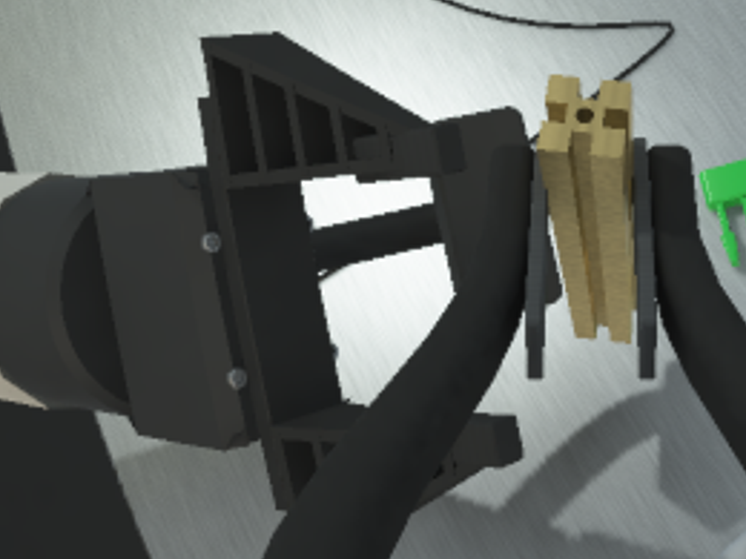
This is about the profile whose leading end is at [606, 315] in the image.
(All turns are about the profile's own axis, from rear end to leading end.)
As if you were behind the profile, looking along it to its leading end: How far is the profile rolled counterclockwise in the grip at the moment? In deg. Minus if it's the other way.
-8
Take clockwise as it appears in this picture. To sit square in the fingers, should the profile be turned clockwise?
no
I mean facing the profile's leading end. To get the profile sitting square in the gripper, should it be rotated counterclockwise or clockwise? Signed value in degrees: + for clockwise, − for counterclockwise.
8
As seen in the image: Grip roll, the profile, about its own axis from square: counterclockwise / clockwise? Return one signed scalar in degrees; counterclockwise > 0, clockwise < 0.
-8
